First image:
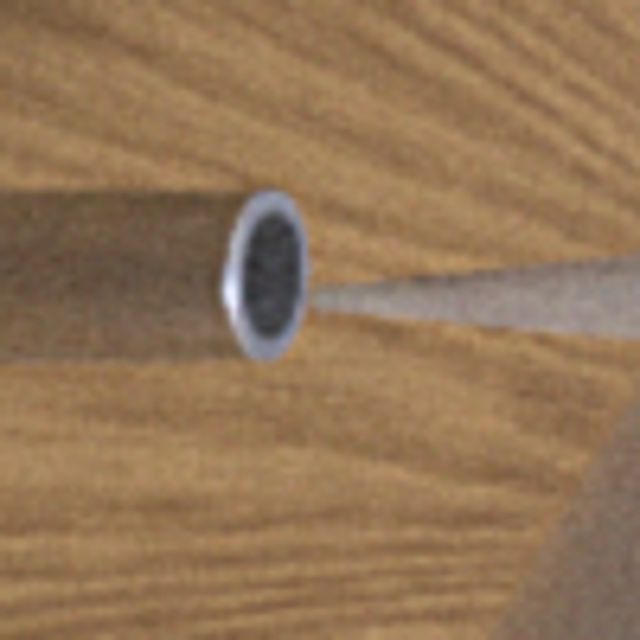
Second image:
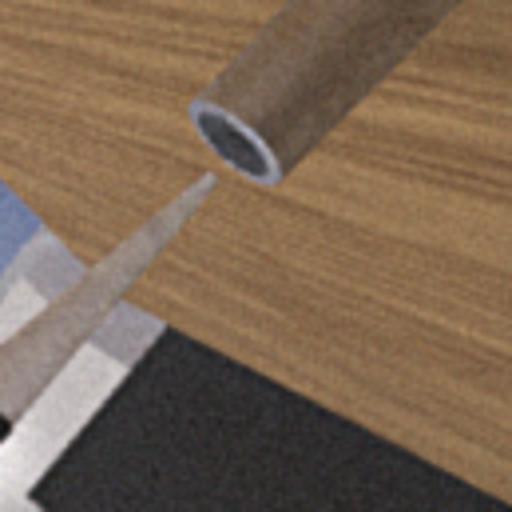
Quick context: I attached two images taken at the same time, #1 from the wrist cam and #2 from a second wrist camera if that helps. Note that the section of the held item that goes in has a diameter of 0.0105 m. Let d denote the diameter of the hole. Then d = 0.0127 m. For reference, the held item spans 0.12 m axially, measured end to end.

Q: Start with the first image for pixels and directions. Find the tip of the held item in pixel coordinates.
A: (314, 297)
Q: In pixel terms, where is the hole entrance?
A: (273, 274)
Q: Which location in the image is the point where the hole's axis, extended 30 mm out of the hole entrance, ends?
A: (584, 274)
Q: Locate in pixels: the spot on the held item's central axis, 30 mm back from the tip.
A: (637, 296)
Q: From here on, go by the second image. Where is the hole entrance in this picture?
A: (232, 145)
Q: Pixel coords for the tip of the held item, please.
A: (213, 176)
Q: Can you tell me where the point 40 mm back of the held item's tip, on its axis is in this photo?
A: (3, 386)
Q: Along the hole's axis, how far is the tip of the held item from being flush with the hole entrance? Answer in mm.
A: 6.3 mm
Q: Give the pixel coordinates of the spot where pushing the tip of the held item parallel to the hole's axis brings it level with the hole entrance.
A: (248, 141)
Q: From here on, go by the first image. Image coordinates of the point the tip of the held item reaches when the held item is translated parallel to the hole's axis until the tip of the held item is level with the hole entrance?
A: (246, 297)
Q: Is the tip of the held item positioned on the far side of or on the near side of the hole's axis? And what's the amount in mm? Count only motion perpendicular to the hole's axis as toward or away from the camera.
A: Near side, 5.3 mm
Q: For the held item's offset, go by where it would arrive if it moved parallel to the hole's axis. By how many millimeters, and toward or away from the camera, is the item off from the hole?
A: 5.3 mm toward the camera.
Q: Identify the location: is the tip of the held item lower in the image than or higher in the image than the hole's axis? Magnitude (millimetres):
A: Lower, 2.2 mm
